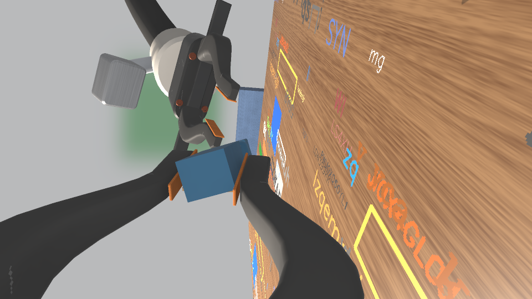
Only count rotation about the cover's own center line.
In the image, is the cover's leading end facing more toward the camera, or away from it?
away
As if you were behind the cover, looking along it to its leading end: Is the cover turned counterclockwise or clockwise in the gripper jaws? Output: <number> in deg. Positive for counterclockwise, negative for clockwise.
19
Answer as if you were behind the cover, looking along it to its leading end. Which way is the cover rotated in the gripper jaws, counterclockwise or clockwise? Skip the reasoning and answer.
counterclockwise
